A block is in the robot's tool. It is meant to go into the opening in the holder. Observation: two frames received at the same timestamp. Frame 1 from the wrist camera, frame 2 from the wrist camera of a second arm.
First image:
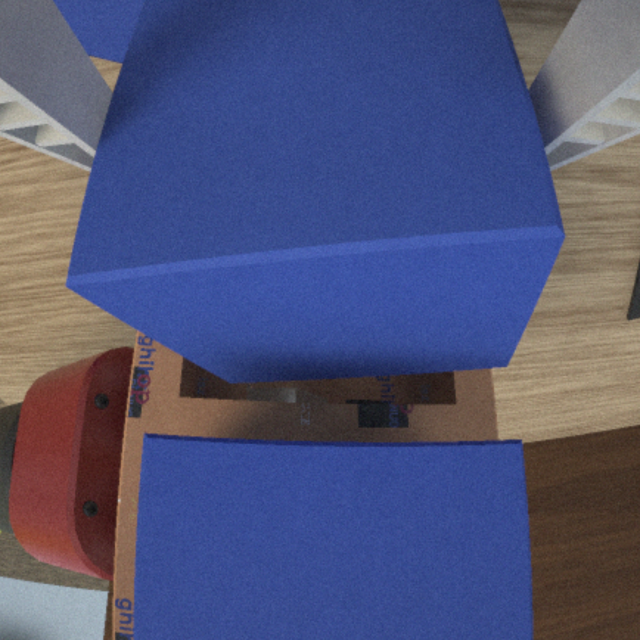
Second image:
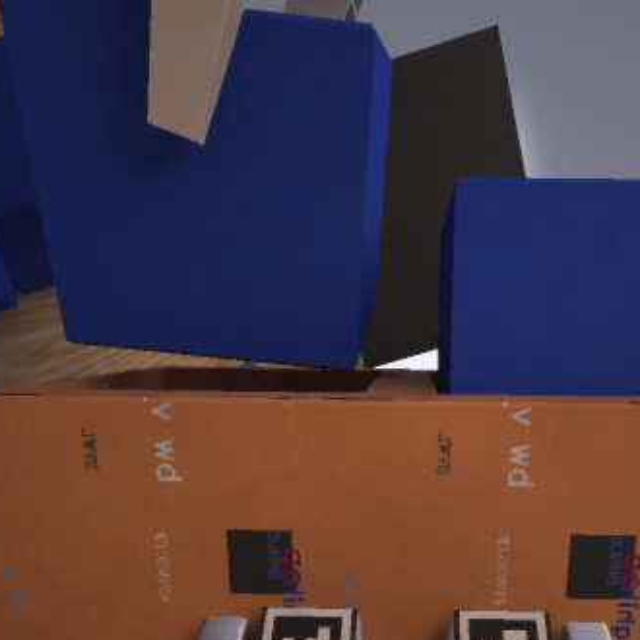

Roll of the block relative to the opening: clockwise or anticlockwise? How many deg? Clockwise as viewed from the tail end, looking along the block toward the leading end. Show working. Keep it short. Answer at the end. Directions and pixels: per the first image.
Across its leading end, its midline runs from [242, 262] to [486, 239]
Matched to the opening, that would run from [242, 262] to [486, 239]
So it's rolled about 0°
Final answer: 0°

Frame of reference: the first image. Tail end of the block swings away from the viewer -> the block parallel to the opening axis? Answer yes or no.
yes

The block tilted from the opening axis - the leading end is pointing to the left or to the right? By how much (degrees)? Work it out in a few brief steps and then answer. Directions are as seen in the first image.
Leading end at [360, 250]
50 mm back along its center line: [305, 98]
If it were straight, that would be at [410, 75]
The difference has a component of 96.3 px to the left
At about 6.93 px/mm, that's 96.3 / 6.93 = 13.9 mm
Its tail end leans asin(13.9 / 50) = 16° that way, so its leading end points to the right
Final answer: right, 16°

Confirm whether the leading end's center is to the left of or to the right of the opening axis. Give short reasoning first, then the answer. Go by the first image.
Leading end at [360, 250], opening at [321, 277]
Gap along the axis ≈ 14.0 mm
Pushed straight in, it lands at [352, 279]
Its miss has a component of 30.9 px to the right
Scale that way ≈ 4.08 px/mm
Offset = 30.9 / 4.08 = 7.6 mm
Final answer: right
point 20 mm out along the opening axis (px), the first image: [329, 232]
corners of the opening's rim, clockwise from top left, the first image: [208, 173], [432, 186], [456, 404], [178, 397]
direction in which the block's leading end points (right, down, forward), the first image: [0.20, 0.34, 0.92]
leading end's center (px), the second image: [248, 317]
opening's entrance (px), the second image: [242, 377]
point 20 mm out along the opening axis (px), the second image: [237, 289]
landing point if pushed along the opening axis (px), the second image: [251, 375]
